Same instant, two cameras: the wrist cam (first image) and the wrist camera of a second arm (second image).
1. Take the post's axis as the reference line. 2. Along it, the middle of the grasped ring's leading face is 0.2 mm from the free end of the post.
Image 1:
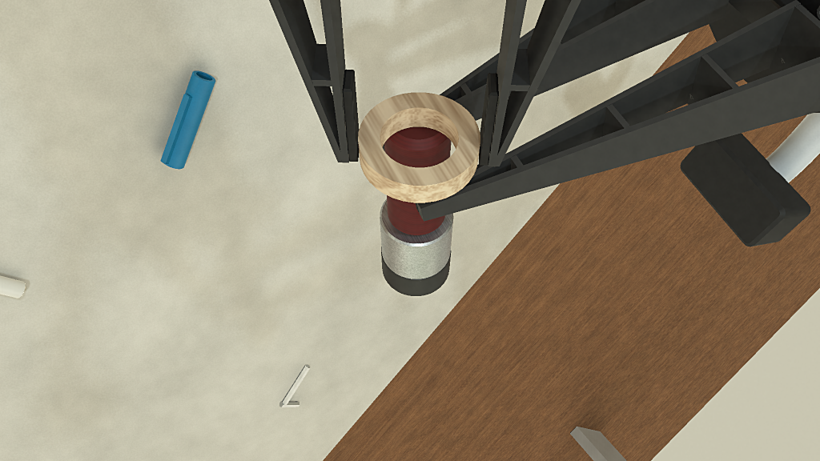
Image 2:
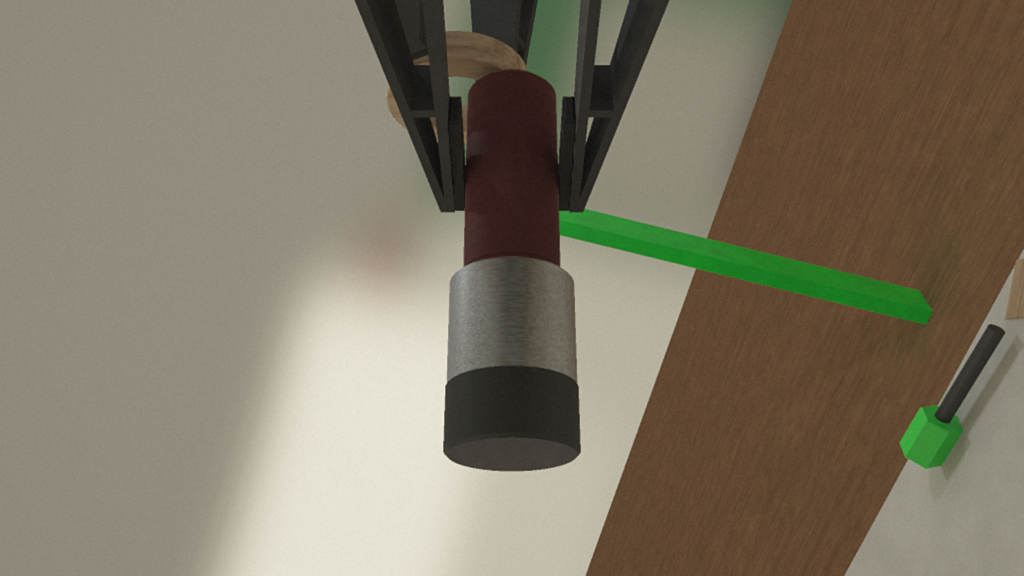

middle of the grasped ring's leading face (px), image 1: (418,155)
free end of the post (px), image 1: (418,118)
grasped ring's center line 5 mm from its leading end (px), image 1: (419,141)
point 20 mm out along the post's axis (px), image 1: (419,58)
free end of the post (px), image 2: (511,90)
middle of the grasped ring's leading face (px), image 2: (457,105)
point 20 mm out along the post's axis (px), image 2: (511,11)
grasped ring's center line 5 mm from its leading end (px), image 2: (458,85)
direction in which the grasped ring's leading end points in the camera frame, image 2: [0.00, 0.91, -0.42]
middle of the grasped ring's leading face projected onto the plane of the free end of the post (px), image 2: (457,106)
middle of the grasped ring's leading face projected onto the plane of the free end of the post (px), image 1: (418,156)
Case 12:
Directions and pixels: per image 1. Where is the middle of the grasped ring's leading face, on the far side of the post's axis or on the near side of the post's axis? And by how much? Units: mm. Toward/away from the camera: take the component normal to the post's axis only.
near side, 12.0 mm
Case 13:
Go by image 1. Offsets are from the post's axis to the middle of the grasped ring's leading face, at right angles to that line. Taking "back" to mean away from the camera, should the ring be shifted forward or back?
back
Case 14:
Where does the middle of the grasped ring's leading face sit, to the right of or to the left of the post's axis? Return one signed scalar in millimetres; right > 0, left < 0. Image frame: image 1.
0.3
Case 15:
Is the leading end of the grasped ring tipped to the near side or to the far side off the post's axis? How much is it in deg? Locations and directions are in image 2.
0°
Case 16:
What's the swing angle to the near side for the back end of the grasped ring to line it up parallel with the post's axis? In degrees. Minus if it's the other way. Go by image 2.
0
